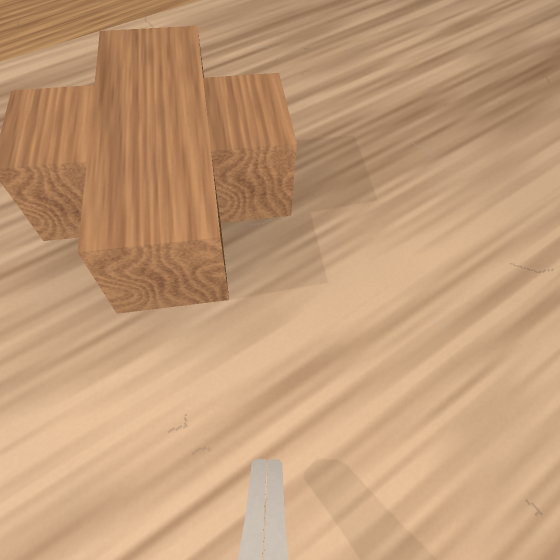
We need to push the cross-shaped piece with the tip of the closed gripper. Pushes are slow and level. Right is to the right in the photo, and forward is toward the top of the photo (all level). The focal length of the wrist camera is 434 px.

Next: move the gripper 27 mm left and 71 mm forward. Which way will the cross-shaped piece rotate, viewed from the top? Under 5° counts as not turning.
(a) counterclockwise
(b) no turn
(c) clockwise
b

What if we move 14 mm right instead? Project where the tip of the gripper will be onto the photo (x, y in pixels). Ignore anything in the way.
[345, 466]
